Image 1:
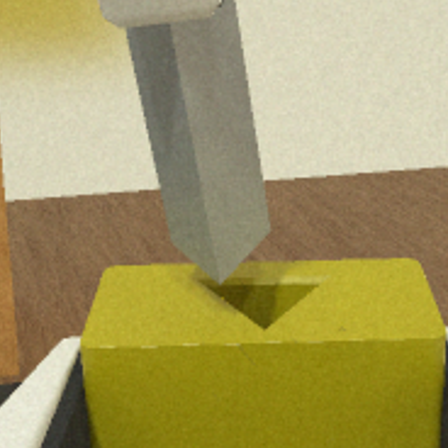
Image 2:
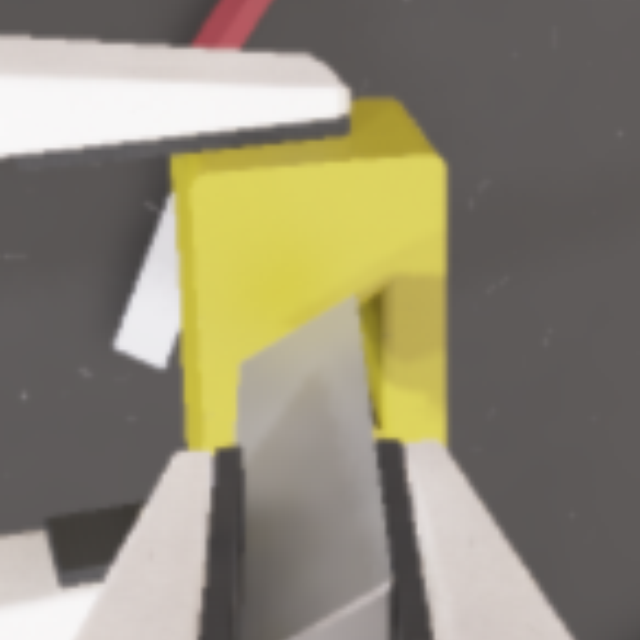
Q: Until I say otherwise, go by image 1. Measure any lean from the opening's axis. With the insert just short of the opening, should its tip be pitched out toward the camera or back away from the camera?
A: Out toward the camera
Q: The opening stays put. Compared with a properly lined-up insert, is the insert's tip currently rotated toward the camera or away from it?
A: The tip is rotated 9° away from the camera.
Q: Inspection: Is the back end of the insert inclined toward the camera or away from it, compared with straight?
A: The back end is inclined 9° toward the camera.
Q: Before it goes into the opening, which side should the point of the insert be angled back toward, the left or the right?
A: It should be angled back toward the left.
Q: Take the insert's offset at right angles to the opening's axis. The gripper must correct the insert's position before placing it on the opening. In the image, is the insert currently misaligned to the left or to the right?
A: To the left
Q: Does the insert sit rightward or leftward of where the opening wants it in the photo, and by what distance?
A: Leftward, 6 mm
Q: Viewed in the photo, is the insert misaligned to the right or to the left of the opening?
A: Left
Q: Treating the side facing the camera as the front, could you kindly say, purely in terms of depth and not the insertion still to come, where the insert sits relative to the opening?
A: In front of it
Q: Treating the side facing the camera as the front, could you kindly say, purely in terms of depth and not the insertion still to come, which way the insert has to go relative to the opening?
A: Toward the back
